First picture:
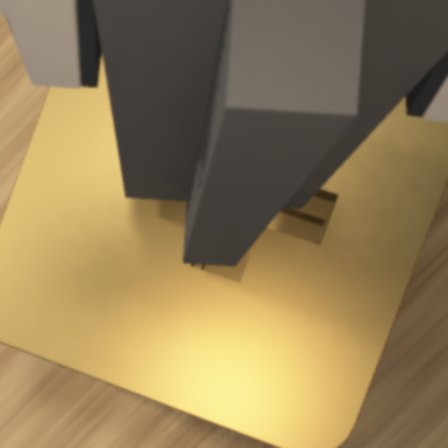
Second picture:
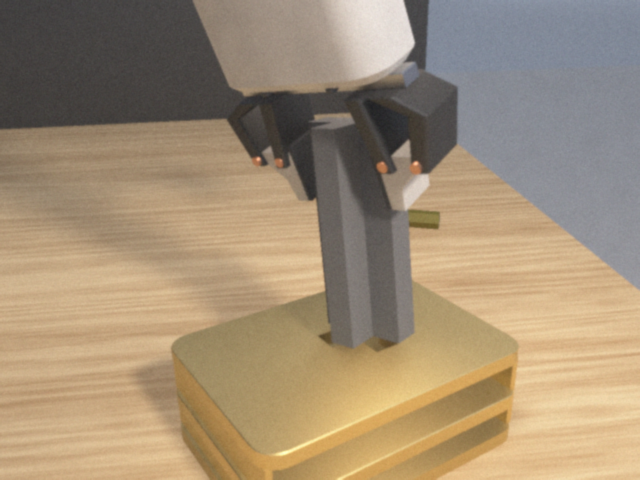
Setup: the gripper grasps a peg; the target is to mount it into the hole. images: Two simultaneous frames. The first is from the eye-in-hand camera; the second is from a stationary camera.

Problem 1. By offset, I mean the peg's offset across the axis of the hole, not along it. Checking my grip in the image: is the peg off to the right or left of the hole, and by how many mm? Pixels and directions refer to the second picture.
Right, 4.4 mm
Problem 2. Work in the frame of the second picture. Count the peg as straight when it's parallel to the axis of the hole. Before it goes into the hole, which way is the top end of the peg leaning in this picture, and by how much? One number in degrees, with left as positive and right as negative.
5°
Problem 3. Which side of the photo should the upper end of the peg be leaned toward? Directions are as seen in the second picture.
The right.
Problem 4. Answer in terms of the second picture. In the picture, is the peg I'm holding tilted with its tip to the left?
No
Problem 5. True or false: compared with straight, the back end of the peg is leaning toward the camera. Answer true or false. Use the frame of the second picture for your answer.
false
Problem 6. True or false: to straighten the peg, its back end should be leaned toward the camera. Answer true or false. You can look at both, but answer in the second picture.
true
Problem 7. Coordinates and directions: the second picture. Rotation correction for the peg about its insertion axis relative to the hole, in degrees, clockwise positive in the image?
+16
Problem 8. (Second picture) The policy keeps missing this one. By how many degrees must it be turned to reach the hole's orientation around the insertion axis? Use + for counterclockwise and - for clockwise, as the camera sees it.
-16°
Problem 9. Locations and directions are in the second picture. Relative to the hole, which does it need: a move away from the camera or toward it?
away
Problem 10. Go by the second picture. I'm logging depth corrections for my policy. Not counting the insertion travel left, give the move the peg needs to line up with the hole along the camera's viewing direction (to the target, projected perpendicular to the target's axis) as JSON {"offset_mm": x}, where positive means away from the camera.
{"offset_mm": 6.1}
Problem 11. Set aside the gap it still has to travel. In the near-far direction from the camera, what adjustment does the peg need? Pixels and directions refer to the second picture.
Move it farther from the camera.
